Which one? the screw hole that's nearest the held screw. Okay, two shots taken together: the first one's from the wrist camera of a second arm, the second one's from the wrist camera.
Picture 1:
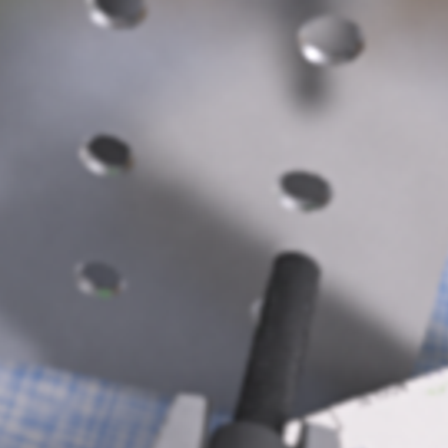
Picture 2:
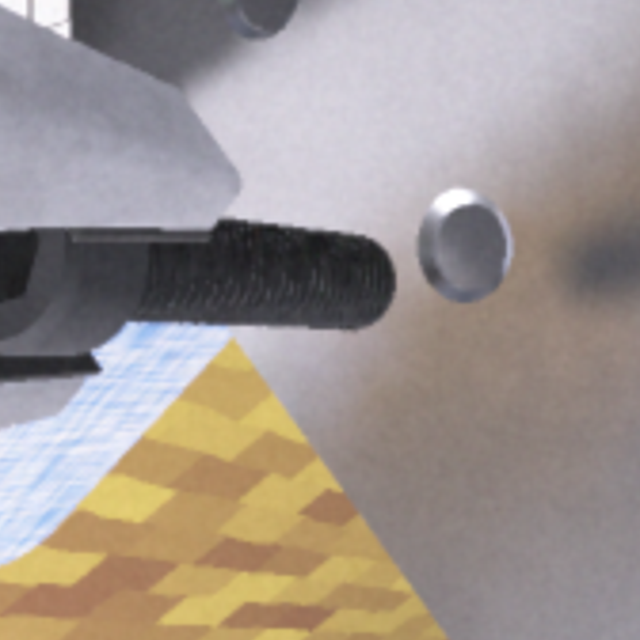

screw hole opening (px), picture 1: (302,191)
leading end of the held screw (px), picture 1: (297,265)
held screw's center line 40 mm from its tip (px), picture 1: (256,437)
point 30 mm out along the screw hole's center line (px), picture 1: (293,300)
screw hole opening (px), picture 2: (463,246)
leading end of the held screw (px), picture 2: (356,282)
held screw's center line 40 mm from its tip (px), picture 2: (93,260)
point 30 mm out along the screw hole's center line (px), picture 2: (301,252)
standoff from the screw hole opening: 24.9 mm
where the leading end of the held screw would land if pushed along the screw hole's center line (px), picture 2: (486,274)
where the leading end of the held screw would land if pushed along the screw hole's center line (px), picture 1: (305,177)

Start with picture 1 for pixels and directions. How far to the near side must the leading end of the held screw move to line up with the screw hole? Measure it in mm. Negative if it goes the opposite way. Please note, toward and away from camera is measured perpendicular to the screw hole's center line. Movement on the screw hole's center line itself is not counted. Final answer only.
-4.5

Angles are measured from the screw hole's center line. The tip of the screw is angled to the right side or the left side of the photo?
It is angled to the right side.

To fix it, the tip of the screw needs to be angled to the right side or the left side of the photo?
It needs to be angled to the left side.

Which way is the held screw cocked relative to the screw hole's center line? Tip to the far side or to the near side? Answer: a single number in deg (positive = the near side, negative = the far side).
0.0
